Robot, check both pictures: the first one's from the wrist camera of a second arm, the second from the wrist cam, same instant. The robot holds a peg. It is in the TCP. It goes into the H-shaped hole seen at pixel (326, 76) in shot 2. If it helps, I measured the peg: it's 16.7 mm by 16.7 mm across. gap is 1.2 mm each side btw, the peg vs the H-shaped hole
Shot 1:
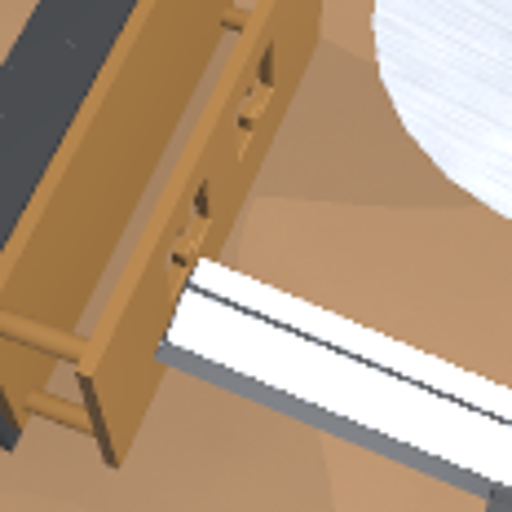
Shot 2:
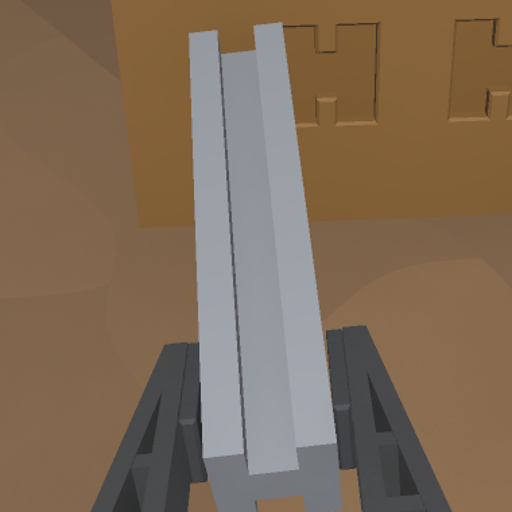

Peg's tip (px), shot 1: [176, 309]
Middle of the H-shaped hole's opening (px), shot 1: [189, 238]
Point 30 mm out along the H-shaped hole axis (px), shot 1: [335, 290]
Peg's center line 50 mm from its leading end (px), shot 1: [421, 413]
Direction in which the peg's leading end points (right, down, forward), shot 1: [-0.91, -0.40, -0.09]
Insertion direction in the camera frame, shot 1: [-0.93, -0.33, 0.17]
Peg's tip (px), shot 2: [240, 66]
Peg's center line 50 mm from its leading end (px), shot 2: [257, 263]
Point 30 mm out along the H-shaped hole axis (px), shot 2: [337, 143]
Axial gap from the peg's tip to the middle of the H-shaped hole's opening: 5 mm
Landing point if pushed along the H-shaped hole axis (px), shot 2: [241, 57]
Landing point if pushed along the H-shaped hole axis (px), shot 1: [153, 300]
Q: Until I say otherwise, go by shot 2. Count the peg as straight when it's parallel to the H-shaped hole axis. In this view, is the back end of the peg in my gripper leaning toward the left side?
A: No
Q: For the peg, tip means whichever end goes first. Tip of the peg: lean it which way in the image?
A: Right
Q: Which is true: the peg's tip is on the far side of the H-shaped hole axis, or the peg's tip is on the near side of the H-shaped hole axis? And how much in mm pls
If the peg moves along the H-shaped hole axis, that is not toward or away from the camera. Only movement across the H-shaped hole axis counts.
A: Near side, 5 mm
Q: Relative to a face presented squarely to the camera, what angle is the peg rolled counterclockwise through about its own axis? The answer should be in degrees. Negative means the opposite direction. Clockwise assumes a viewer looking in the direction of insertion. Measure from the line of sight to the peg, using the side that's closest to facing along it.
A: 3
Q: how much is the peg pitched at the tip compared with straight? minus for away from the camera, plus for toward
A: +15°
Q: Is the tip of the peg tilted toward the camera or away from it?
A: toward
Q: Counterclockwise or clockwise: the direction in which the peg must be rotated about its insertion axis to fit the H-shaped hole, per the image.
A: clockwise
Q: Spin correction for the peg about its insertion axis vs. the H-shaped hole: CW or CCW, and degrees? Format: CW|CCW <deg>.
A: CW 4
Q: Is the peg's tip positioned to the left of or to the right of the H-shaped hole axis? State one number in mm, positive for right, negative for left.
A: -16
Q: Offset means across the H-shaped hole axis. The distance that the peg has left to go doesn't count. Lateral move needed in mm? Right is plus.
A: 16 mm
